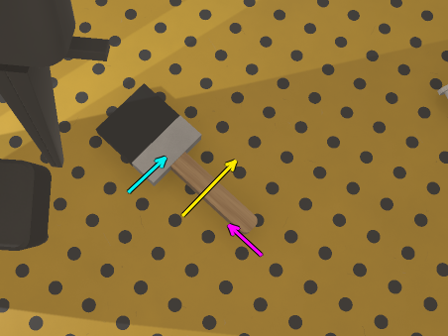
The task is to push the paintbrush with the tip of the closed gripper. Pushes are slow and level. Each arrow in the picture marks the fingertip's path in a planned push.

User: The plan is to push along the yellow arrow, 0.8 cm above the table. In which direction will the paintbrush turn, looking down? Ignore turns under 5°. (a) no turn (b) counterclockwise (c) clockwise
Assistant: b
